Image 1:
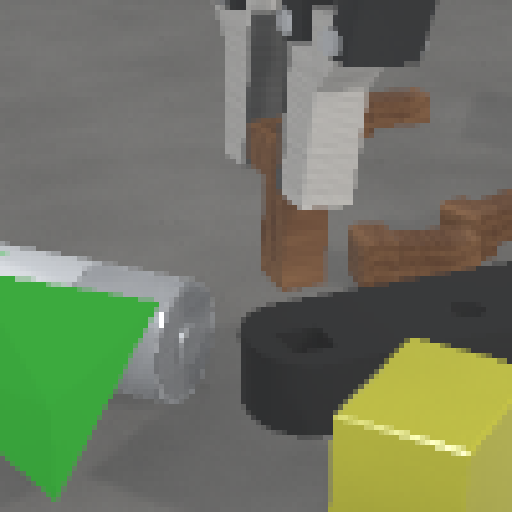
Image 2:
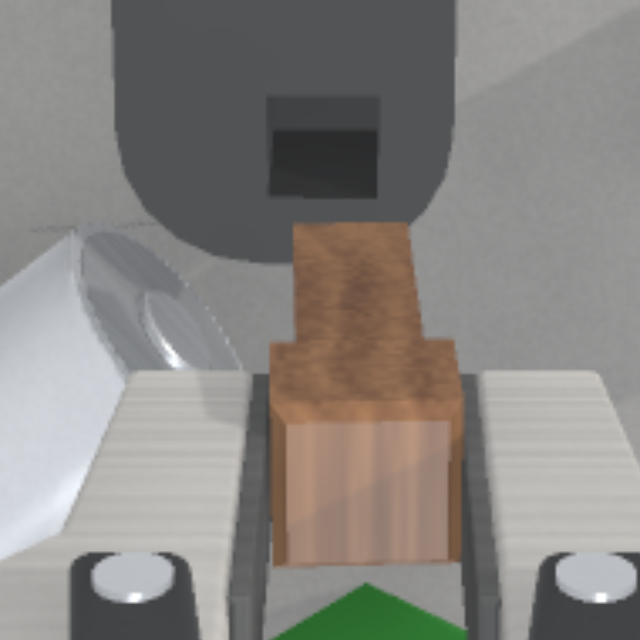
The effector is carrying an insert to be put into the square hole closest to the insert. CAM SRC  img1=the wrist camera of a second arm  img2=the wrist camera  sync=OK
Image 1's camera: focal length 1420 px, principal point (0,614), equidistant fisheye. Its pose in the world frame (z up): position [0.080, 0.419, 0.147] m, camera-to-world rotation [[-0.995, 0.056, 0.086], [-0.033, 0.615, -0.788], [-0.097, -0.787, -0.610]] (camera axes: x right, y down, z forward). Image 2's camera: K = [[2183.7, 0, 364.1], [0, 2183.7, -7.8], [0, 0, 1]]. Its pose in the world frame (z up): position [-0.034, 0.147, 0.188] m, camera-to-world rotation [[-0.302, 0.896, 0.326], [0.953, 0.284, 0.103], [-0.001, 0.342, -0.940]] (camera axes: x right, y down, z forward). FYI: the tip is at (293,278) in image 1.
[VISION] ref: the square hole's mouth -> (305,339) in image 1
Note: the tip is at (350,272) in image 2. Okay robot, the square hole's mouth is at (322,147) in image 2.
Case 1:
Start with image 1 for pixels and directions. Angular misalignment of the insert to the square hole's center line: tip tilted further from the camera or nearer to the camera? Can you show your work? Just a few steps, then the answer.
If it were straight, the insert would be seen about 65° from end-on
It's seen about 63° from end-on
Its tail end leans 65 - 63 = 2° nearer to the camera, so its tip points further from the camera
Answer: Further
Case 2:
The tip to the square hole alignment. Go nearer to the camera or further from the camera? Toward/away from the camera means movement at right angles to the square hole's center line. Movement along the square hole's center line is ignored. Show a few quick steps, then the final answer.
Image 1: tip at (293,278), square hole at (305,339)
Image 2: tip at (350,272), square hole at (322,147)
Let g be the gap along the axis, d the offset away from image 1's camera, and s the offset to the right in image 1
s ≈ -2.6 mm
In image 1 it looks 11.9 mm out along the axis: 0.89 g + 0.46 d = 11.9
In image 2 it looks 2.7 mm across the axis (right is positive): -0.92 d + 0.4 s = 2.7
Solving: g = 15.5 mm, d = -4.1 mm
Answer: Further
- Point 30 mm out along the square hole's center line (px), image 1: (306,200)
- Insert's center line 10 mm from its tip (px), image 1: (294,231)
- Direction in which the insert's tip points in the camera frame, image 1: [0.09, 0.76, 0.64]
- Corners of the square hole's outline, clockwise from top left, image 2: (266,95), (378,96), (377,198), (267,197)
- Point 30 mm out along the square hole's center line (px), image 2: (314,315)
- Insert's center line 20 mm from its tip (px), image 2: (360,402)
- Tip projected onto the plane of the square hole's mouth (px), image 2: (351,190)
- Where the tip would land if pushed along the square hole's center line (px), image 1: (292,348)
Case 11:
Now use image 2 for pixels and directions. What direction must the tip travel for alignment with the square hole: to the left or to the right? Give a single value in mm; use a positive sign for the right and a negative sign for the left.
-2.6
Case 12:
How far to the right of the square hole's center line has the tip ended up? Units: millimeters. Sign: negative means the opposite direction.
2.6
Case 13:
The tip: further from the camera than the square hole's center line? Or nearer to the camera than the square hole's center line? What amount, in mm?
4.0 mm further
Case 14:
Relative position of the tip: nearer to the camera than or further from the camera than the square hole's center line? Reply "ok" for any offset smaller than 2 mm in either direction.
Further
